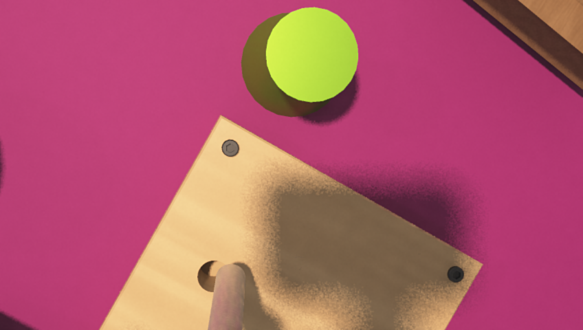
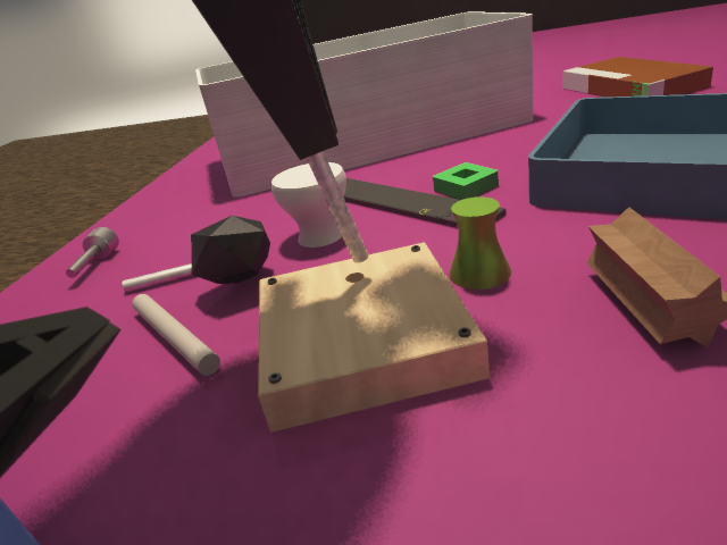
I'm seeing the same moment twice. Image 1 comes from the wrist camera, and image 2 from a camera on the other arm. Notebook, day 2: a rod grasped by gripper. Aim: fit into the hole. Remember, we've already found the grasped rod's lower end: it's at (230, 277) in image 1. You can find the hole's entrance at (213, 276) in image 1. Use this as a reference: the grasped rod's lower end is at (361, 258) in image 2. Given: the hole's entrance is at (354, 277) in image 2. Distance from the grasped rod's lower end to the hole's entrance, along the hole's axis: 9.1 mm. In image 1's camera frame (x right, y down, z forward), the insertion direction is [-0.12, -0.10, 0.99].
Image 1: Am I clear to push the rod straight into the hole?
Not yet. Swing the rod's back end 5° right and 11° towards the camera, pivoting on its tip. Shift the rod 3.8 mm left and 2.1 mm away from the camera. Then guide it straight in.

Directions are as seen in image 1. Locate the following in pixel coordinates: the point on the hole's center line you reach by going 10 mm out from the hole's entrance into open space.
(213, 288)

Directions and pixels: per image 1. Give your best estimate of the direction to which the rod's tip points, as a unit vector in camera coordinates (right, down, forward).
[-0.05, -0.28, 0.96]

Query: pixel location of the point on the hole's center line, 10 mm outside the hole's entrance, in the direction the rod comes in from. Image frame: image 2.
(350, 255)

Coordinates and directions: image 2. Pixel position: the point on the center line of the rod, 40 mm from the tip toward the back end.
(320, 168)

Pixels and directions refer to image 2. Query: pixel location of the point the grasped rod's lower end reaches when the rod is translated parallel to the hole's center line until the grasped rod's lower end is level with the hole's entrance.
(364, 277)

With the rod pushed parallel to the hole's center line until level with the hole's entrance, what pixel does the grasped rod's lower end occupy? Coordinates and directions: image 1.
(229, 266)
